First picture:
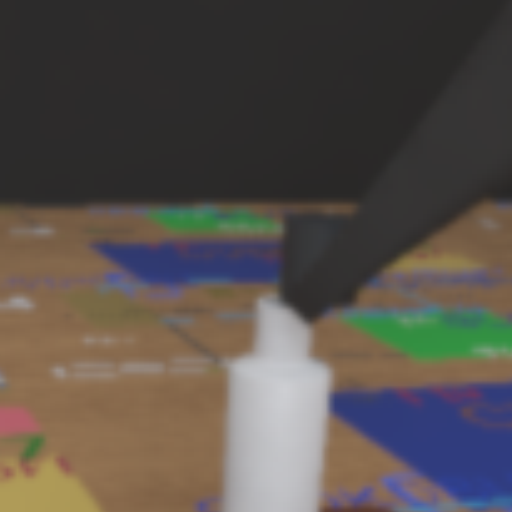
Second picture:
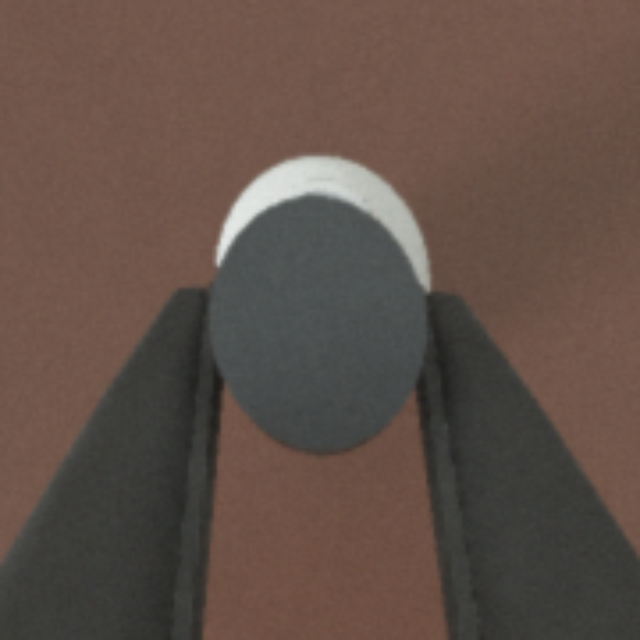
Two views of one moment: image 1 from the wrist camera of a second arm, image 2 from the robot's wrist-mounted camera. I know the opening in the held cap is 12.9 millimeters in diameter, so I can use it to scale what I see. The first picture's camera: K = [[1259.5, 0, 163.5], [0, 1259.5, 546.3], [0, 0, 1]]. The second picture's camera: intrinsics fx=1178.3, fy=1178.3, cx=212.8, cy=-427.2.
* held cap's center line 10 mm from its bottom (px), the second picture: (317, 325)
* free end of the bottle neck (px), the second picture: (322, 248)
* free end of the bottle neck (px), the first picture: (285, 301)
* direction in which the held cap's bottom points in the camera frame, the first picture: [-0.04, 0.92, 0.39]
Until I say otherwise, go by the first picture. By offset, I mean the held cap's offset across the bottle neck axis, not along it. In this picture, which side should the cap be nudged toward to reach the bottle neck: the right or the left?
It should be nudged toward the left.
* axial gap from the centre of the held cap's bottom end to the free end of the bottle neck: 1.2 mm
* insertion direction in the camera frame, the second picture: [0.07, 0.61, 0.79]
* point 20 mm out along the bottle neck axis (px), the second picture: (322, 206)
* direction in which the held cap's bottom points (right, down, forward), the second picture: [0.07, 0.61, 0.79]
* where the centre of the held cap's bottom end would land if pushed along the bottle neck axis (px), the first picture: (317, 306)
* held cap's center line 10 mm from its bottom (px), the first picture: (321, 252)
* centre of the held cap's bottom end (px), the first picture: (317, 300)
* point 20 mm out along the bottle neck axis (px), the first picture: (292, 204)
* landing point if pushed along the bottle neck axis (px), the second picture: (317, 339)
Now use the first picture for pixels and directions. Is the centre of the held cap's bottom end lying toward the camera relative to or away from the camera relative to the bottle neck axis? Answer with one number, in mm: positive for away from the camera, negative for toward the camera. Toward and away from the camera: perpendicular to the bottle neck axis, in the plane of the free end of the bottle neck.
-2.5
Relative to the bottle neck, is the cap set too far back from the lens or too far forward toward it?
Too far forward toward the lens, 2.5 mm.
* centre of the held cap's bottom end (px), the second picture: (317, 338)
